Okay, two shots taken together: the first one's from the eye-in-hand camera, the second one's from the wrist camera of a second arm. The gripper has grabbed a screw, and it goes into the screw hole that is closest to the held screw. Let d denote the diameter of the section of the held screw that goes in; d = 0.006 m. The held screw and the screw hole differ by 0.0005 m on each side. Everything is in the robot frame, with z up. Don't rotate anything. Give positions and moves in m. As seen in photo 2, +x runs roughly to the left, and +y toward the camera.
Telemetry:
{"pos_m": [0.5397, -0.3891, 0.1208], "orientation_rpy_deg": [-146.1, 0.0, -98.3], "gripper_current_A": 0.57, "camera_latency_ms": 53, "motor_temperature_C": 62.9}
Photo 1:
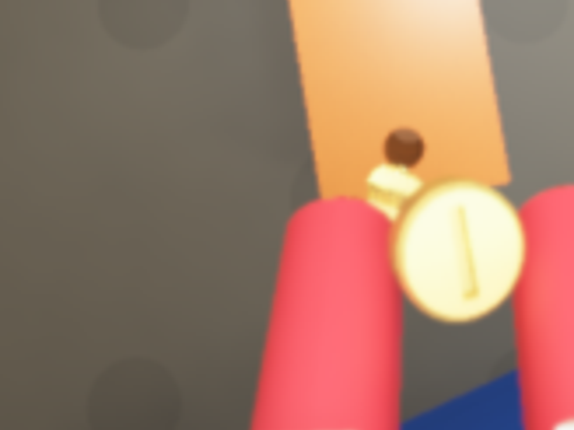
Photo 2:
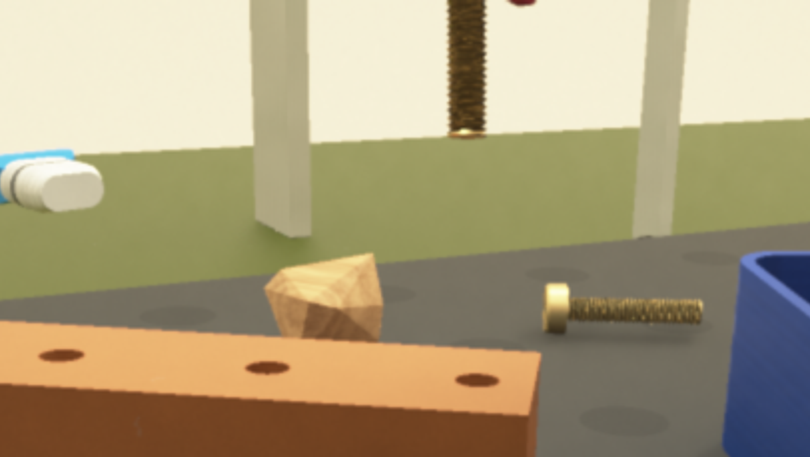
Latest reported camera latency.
53 ms
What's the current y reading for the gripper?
-0.3891
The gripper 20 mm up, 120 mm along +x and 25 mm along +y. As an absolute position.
[0.6597, -0.3641, 0.1408]
